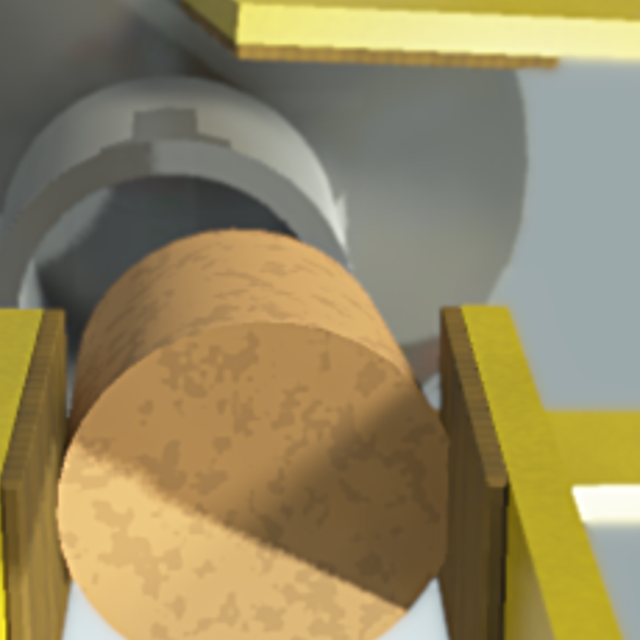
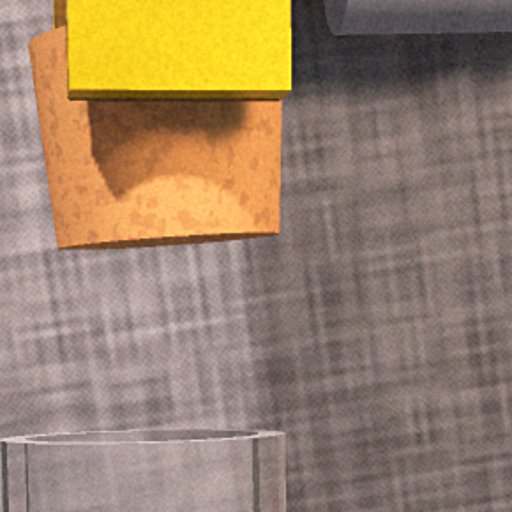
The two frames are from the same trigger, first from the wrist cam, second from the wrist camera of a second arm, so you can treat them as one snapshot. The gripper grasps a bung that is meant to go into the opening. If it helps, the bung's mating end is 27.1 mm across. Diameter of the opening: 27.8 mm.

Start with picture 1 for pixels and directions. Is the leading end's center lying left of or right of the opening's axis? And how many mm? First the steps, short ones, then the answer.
Leading end at (233, 377), opening at (171, 320)
Gap along the axis ≈ 22.4 mm
Pushed straight in, it lands at (225, 286)
Its miss has a component of 55.4 px right
Scale that way ≈ 11.04 px/mm
Offset = 55.4 / 11.04 = 5.0 mm
Answer: Right, 5.0 mm

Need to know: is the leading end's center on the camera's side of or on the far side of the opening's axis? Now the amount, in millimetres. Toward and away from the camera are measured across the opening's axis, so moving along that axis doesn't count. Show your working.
Picture 1: leading end at (233, 377), opening at (171, 320)
Picture 2: leading end at (168, 241), opening at (141, 435)
Let g be the gap along the axis, d the offset away from picture 1's camera, and s the offset to the right in picture 1
s ≈ 5.0 mm
In picture 1 it looks 4.7 mm out along the axis: 0.34 g + 0.94 d - 0.03 s = 4.7
In picture 2 it looks 22.2 mm out along the axis: 1.0 g - 0.01 d - 0.05 s = 22.2
Solving: g = 22.4 mm, d = -2.9 mm
Answer: Camera's side, 2.9 mm

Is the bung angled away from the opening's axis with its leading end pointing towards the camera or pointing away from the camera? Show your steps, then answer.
If it were straight, the bung would be seen about 22° from end-on
It's seen about 25° from end-on
Its back end leans 25 - 22 = 3° away from the camera, so its leading end points towards the camera
Answer: Towards
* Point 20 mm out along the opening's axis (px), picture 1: (173, 403)
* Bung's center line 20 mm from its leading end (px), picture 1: (255, 489)
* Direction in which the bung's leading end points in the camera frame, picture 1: [-0.07, -0.36, 0.93]
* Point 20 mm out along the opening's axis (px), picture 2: (137, 266)
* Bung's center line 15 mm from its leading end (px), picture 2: (159, 108)
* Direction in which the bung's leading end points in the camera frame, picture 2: [0.07, 0.99, 0.12]
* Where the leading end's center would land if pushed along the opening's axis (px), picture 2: (172, 436)
